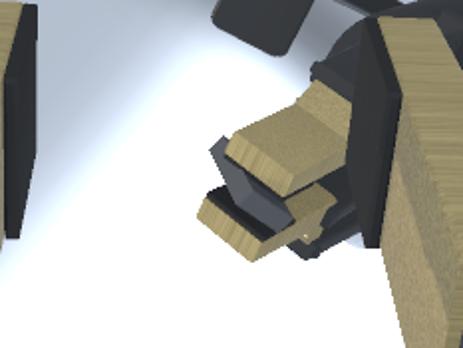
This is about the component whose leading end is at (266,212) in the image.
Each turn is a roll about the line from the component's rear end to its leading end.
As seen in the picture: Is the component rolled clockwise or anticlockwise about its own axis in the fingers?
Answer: clockwise
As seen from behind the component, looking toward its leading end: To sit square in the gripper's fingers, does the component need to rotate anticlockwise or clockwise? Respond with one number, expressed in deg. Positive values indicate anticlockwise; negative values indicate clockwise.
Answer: -25
